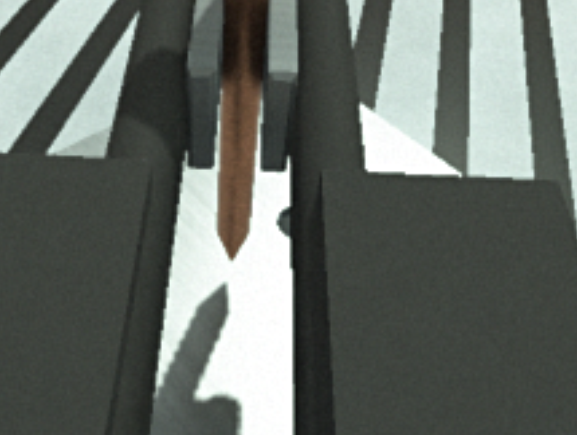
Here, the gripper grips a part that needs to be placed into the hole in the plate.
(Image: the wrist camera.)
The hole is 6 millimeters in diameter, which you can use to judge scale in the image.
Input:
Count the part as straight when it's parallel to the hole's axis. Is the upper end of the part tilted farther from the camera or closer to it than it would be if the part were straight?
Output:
closer

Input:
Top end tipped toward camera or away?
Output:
toward

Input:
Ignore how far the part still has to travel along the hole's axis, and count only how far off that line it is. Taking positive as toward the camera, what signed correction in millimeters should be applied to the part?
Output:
-8.4 mm

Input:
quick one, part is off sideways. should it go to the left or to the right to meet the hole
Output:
to the right

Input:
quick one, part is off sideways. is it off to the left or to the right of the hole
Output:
to the left

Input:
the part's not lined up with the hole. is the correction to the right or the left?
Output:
to the right
